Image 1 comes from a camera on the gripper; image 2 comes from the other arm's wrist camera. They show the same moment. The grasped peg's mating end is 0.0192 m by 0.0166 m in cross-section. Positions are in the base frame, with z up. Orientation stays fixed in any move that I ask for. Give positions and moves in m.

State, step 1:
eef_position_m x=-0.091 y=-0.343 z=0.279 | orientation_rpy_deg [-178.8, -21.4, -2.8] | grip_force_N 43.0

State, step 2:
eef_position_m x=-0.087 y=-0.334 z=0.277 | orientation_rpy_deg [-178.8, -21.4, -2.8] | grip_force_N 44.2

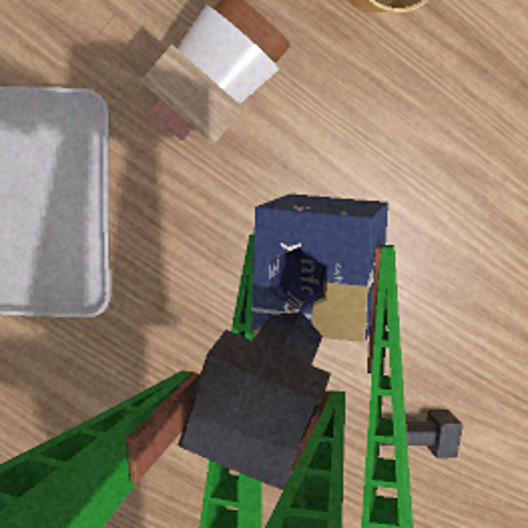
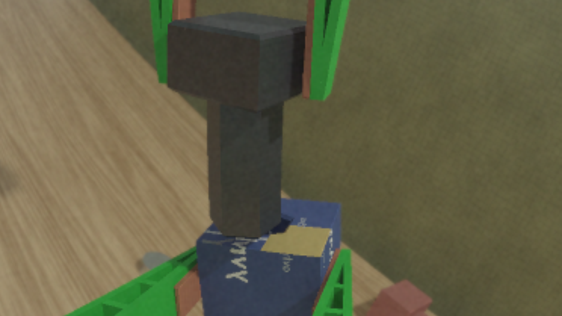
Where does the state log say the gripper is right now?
x=-0.087 y=-0.334 z=0.277
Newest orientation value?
[-178.8, -21.4, -2.8]
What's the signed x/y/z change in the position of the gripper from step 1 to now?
x=0.004 y=0.009 z=-0.002
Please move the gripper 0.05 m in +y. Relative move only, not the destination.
x=0.000 y=0.050 z=0.000
